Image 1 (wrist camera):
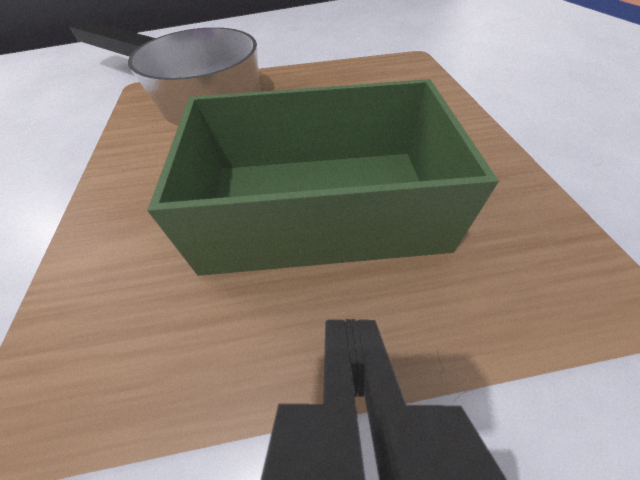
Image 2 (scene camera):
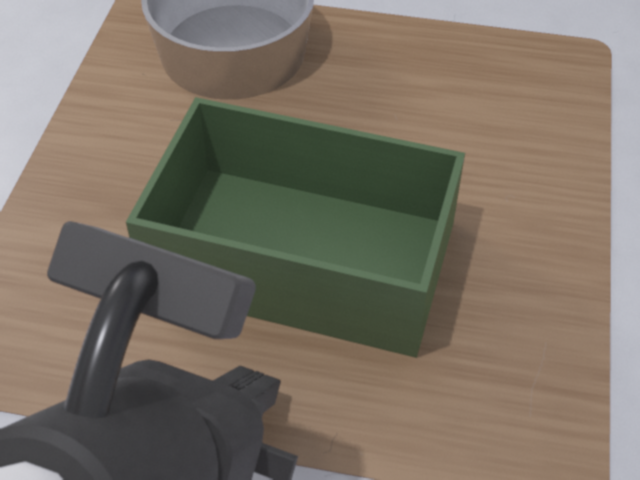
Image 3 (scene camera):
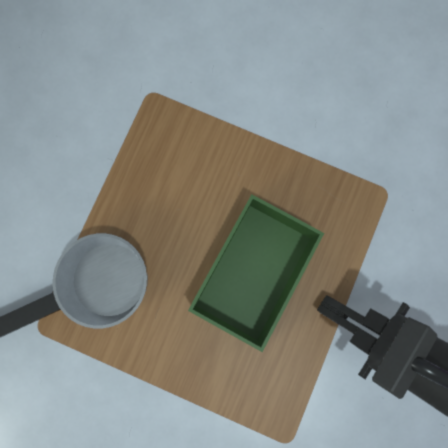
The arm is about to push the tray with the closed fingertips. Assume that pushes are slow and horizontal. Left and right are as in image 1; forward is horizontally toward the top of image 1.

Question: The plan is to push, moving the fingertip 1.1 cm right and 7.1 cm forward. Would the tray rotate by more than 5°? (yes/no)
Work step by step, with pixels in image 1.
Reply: The push goes from (350, 332) to (360, 218).
In image 1, it goes mostly up.
The center of mass is at (319, 181). Projected to the push's height, it's at (319, 190).
The push's line passes right of the center of mass.
Pushing up, right of the center of mass, turns it counterclockwise.
Answer: yes
